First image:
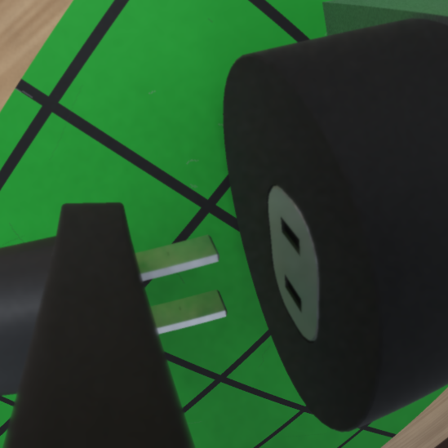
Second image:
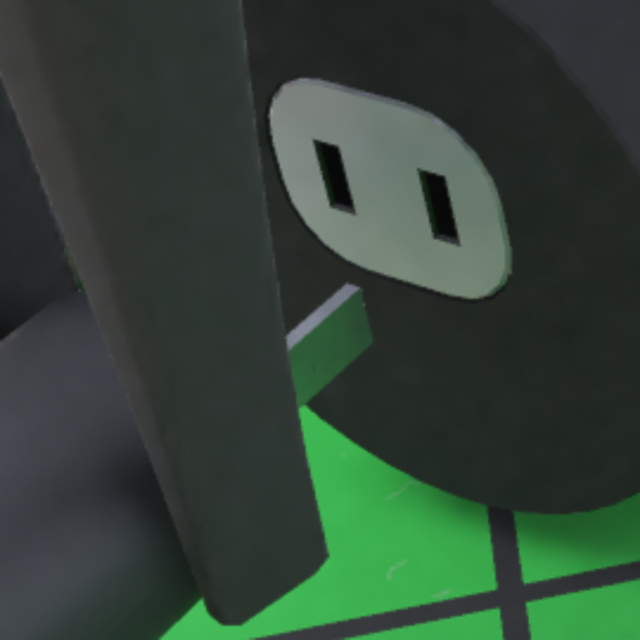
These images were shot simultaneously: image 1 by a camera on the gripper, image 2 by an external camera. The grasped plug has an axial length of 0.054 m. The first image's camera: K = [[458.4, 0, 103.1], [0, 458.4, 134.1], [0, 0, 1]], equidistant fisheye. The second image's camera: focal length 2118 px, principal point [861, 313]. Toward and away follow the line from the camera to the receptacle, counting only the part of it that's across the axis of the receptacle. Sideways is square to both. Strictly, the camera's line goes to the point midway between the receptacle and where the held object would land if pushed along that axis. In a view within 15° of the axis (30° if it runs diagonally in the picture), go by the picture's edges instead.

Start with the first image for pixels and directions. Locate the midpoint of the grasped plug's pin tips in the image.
[219, 275]
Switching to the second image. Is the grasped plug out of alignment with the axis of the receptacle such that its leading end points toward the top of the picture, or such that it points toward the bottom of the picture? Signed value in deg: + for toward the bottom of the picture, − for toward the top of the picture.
0.0
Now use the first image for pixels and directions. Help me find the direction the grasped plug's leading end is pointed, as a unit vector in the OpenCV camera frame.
[0.97, -0.24, -0.04]
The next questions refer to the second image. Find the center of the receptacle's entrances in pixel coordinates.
[386, 192]
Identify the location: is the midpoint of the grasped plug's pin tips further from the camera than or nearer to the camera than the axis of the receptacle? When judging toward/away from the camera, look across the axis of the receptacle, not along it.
Further
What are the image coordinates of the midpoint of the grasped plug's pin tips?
[308, 292]
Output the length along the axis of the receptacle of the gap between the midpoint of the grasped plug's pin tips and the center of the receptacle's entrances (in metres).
0.0125 m
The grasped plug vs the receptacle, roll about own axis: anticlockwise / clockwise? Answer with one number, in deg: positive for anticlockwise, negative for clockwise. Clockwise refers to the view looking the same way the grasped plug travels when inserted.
-1.0
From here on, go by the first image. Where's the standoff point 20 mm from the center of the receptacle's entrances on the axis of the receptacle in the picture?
[181, 297]
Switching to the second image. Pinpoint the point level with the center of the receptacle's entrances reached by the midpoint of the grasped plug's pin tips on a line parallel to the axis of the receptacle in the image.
[393, 220]
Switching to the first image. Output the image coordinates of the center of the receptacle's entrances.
[291, 265]
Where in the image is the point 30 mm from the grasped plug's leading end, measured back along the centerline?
[54, 314]
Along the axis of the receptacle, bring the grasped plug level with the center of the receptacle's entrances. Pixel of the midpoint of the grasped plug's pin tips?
[285, 256]
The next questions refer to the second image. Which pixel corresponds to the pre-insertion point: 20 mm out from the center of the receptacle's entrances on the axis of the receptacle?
[244, 310]
